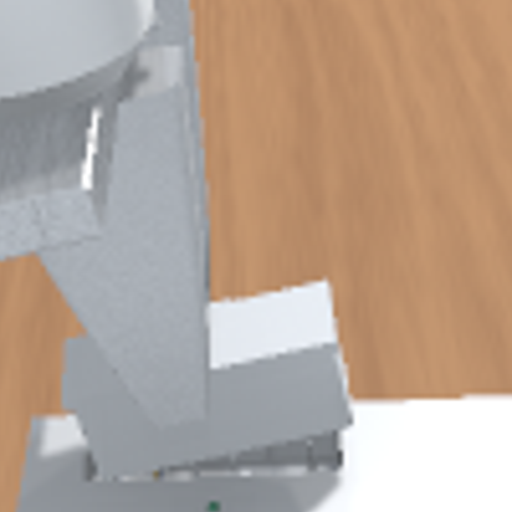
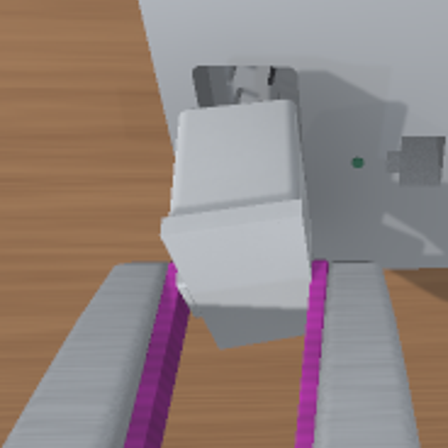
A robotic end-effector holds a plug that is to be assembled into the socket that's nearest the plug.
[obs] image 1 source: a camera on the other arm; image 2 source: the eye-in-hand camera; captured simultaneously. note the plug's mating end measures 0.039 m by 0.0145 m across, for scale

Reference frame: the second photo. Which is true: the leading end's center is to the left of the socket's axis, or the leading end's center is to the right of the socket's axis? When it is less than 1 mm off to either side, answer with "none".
none

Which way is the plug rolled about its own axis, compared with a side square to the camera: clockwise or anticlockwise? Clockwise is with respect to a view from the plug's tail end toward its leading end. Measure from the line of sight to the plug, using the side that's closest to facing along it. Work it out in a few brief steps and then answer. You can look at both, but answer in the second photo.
Across its leading end, its midline runs from x=204, y=184 to x=303, y=171
Square to the camera, that would run from x=203, y=181 to x=303, y=174
So it's rolled about 7° anticlockwise
Answer: Anticlockwise

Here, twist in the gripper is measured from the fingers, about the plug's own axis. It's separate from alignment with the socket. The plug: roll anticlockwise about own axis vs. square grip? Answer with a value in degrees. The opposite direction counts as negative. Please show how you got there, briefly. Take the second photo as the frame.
Across its leading end, its midline runs from x=204, y=184 to x=303, y=171
Square in the fingers, that would run from x=204, y=184 to x=303, y=171
So it's rolled about 0°
Answer: 0

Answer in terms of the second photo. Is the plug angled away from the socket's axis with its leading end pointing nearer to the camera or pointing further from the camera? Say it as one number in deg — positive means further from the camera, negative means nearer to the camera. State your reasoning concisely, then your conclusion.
If it were straight, the plug would be seen about 51° from end-on
It's seen about 61° from end-on
Its tail end leans 61 - 51 = 10° further from the camera, so its leading end points nearer to the camera
Answer: -10

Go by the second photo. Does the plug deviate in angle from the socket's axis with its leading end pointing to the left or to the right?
Left

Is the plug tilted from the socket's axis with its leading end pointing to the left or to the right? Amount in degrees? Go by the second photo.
Left, 11°
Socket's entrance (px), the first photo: x=213, y=450
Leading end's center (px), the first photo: x=225, y=425
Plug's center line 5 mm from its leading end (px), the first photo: x=216, y=400
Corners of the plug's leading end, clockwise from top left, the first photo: x=102, y=422, x=346, y=368, x=354, y=428, x=100, y=483
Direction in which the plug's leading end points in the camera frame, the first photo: [0.22, 0.71, 0.66]
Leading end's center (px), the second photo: x=254, y=177
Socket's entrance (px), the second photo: x=256, y=161
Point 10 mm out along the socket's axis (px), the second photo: x=244, y=215
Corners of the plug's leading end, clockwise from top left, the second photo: x=177, y=108, x=294, y=96, x=310, y=227, x=224, y=240
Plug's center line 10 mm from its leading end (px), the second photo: x=254, y=243
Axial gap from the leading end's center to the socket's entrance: 4.9 mm
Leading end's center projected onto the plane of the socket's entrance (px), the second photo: x=260, y=152
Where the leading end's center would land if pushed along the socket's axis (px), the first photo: x=226, y=452
